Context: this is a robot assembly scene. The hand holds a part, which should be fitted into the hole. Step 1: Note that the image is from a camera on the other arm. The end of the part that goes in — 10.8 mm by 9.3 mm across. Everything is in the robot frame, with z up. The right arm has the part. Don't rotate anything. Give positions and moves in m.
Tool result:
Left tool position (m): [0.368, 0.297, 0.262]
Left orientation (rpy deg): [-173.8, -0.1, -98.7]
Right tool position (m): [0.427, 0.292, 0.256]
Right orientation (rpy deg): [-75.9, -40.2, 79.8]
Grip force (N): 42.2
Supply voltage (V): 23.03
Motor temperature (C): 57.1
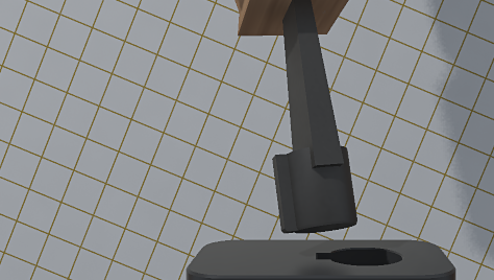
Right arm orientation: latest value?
[-75.9, -40.2, 79.8]
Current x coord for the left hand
0.368 m
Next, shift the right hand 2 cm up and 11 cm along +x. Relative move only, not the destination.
[0.110, 0.000, 0.020]
